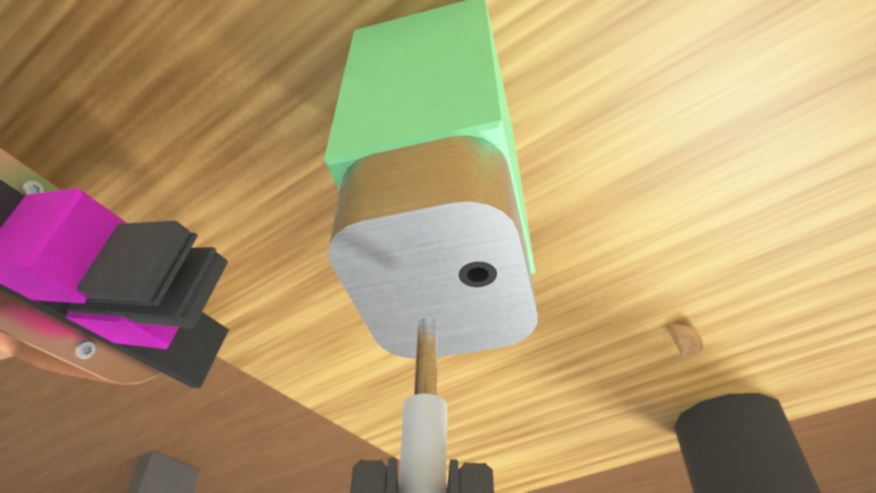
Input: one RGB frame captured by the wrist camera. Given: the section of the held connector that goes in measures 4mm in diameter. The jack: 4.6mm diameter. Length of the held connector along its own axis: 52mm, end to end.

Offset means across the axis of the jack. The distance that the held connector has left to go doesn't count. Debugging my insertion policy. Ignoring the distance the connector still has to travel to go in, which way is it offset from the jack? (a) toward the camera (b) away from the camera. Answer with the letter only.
b
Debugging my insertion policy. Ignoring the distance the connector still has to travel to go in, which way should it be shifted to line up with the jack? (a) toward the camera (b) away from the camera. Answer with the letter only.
a
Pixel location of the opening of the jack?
x=477, y=274
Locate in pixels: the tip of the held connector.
x=427, y=321
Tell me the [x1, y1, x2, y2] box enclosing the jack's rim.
[466, 267, 489, 281]
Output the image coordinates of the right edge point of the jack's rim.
x=489, y=274
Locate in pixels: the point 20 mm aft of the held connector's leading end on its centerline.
x=424, y=415
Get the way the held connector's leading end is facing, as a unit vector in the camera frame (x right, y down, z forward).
[0.01, -0.71, 0.70]
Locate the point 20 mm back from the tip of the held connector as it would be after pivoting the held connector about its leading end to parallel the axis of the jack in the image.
x=425, y=415
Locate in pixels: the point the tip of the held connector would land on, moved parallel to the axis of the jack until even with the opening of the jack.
x=428, y=282
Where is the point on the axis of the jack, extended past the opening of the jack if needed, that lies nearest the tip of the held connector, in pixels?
x=480, y=314
